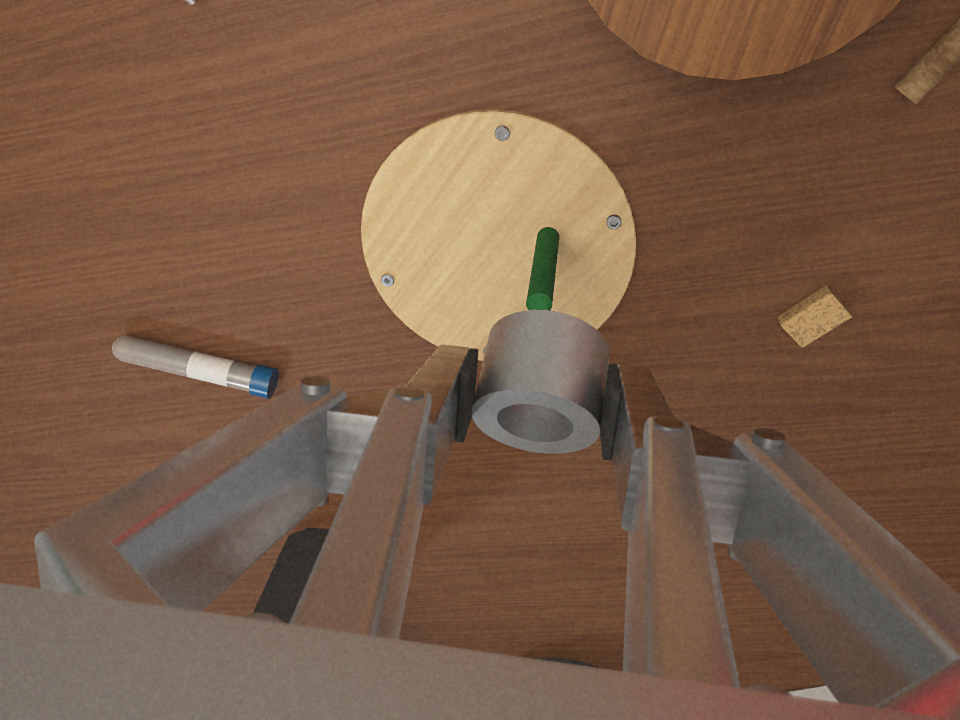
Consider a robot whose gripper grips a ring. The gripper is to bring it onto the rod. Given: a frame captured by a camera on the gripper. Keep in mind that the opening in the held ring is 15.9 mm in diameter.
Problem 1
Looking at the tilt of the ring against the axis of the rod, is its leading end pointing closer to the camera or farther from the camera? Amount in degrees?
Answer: closer, 22°
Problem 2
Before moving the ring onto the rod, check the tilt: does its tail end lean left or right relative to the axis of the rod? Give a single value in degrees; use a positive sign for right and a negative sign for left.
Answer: -3
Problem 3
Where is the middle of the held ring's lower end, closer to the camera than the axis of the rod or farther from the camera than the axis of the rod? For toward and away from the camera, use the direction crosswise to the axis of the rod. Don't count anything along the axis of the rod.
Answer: closer
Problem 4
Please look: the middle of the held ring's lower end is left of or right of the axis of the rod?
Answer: right
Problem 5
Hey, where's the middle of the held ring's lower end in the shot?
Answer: (548, 346)
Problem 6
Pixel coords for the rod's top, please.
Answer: (538, 306)
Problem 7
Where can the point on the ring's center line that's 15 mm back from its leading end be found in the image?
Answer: (538, 405)
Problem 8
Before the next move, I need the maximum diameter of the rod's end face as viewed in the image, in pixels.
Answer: 18 px
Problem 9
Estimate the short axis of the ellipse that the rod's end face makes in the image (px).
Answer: 16 px
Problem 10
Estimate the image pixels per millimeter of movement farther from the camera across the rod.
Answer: 2.4
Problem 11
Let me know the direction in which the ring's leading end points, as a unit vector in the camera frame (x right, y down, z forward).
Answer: [0.19, -0.83, 0.52]
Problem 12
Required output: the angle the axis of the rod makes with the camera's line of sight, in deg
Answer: 32°
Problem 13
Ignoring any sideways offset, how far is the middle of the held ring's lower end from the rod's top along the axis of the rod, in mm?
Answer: 88.6 mm
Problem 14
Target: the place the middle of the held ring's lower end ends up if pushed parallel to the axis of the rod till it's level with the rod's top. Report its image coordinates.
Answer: (565, 188)
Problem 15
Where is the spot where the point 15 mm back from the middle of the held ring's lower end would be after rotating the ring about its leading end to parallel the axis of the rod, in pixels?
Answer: (544, 388)
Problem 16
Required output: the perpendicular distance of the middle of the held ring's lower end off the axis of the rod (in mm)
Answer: 44.8 mm
